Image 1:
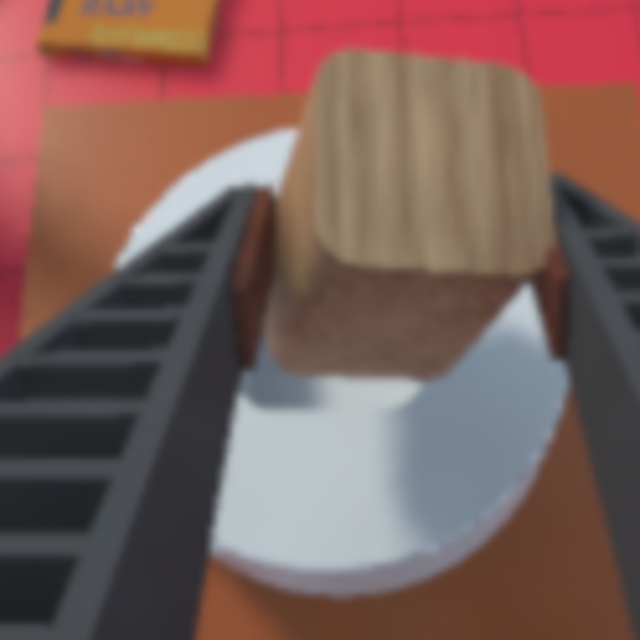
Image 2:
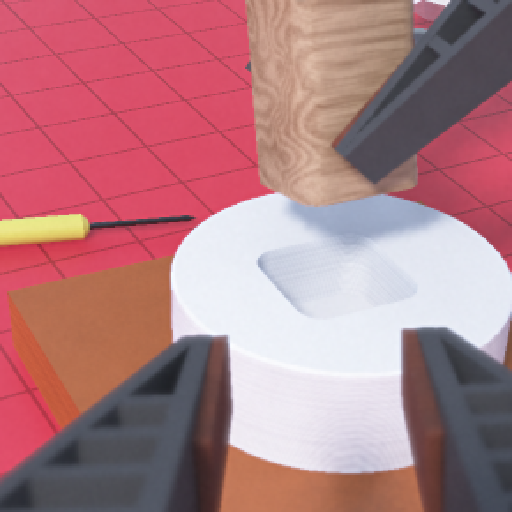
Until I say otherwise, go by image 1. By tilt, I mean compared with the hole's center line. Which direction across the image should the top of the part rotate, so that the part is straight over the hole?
Left

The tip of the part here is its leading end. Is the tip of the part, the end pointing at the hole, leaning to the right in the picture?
No

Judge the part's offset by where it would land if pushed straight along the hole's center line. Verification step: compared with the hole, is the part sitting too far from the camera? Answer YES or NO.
NO

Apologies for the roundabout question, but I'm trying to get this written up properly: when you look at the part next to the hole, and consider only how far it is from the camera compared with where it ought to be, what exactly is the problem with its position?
It's too close to the camera

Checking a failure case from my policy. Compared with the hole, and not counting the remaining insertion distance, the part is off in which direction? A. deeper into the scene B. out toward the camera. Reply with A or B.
B

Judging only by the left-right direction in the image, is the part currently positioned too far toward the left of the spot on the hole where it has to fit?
No
